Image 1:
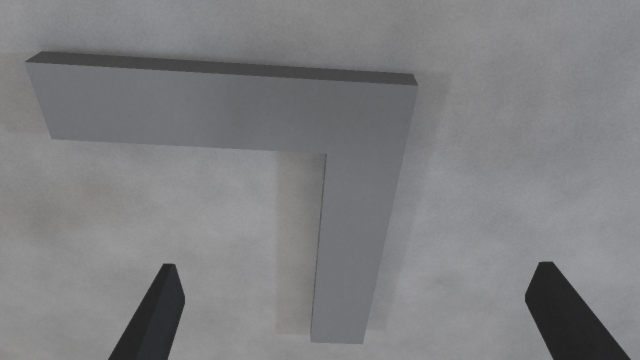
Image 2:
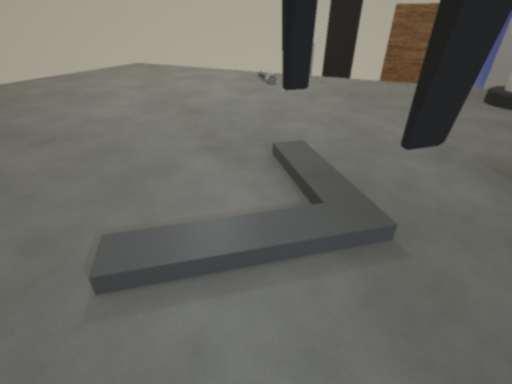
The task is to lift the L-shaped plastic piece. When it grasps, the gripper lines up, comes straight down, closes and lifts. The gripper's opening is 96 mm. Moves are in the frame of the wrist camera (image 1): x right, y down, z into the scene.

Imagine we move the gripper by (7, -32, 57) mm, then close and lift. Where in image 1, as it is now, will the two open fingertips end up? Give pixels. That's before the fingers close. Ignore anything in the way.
(243, 170) and (477, 168)

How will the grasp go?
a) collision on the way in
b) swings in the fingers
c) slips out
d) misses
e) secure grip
e

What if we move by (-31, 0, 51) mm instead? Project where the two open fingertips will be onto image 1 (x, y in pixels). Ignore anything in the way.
(145, 249) and (387, 248)

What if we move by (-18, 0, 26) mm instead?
(154, 262) and (440, 260)

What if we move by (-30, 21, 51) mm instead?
(147, 303) and (389, 301)
